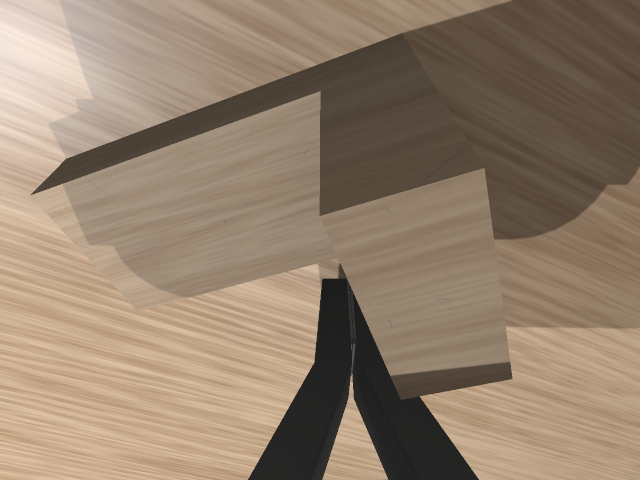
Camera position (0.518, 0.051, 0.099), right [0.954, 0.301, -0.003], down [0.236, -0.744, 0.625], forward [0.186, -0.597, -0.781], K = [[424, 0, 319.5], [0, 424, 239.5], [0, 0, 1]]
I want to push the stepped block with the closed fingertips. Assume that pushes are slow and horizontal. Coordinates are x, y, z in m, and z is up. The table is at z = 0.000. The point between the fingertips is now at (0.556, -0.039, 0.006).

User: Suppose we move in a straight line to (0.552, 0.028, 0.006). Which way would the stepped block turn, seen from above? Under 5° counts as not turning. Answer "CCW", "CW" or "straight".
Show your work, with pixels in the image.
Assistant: The push goes from (347, 298) to (438, 90).
In the image, it goes mostly up.
The center of mass is at (292, 200). Projected to the push's height, it's at (294, 172).
The push's line passes right of the center of mass.
Pushing up, right of the center of mass, turns it counterclockwise.
Answer: CCW
